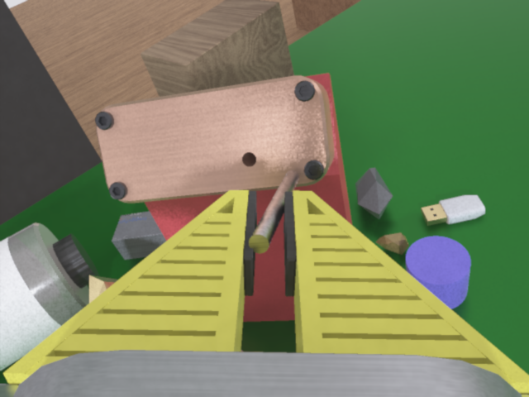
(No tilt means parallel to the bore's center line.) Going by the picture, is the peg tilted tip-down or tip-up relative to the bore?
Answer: tip-up
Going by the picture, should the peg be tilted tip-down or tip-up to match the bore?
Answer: tip-down
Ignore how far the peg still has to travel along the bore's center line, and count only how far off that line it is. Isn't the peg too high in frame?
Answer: No
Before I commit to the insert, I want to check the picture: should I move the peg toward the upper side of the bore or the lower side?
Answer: Move it toward the upper side in the picture.
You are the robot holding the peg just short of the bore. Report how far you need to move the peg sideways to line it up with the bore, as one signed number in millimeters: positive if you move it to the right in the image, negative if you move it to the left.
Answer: -15.8 mm
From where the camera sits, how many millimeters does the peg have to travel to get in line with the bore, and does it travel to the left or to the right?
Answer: 15.8 mm, to the left
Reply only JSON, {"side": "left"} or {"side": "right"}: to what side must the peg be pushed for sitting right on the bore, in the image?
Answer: {"side": "left"}
